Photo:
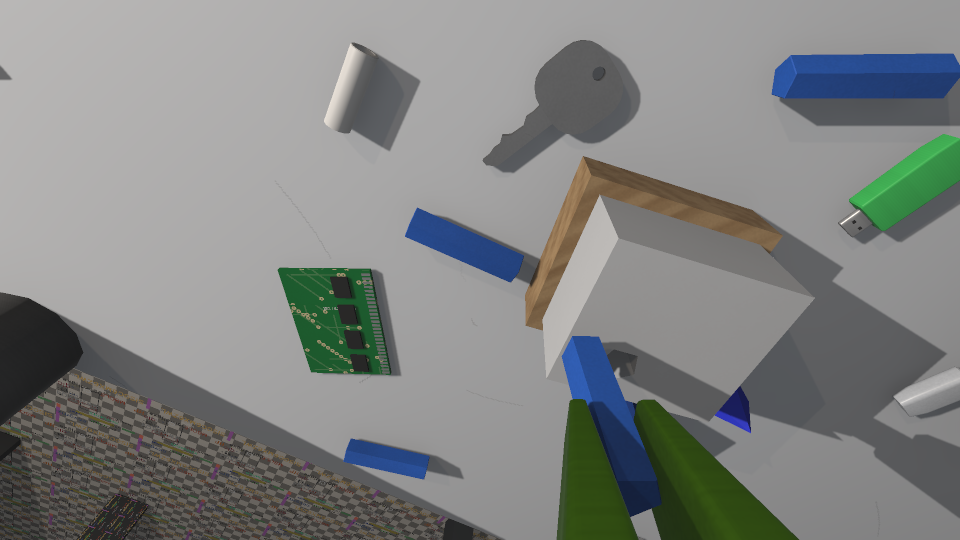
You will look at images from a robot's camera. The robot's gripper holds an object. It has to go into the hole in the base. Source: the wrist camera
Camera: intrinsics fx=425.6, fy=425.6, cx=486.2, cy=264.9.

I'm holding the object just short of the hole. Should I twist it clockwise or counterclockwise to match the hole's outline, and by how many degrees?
Clockwise, 15.8 degrees.
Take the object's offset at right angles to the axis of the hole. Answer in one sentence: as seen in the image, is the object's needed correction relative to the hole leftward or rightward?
Its needed correction is rightward.
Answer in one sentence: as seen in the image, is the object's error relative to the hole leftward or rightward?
Its error is leftward.
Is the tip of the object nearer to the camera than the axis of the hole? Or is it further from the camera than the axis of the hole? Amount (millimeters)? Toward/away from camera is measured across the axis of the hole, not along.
nearer, 12.3 mm
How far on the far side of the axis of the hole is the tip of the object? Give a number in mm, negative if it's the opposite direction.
-12.3
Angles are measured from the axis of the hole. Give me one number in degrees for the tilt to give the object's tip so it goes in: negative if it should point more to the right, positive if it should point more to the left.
-5.5°
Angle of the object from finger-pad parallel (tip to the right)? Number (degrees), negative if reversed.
0.0
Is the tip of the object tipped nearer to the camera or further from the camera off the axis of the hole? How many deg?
further, 2.2 deg
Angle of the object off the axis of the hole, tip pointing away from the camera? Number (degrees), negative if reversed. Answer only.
2.2
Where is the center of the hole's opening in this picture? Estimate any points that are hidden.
[618, 365]
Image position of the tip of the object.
[583, 350]
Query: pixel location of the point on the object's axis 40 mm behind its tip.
[627, 481]
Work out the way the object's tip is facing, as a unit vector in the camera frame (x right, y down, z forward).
[-0.01, -0.45, 0.89]
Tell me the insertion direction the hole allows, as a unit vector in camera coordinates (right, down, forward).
[0.07, -0.50, 0.86]
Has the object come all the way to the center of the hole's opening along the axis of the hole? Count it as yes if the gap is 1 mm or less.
no
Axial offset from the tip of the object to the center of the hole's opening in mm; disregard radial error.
4.9 mm
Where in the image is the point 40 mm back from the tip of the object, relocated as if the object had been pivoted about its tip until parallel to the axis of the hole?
[608, 489]
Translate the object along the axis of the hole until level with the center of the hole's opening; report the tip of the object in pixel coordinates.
[581, 338]
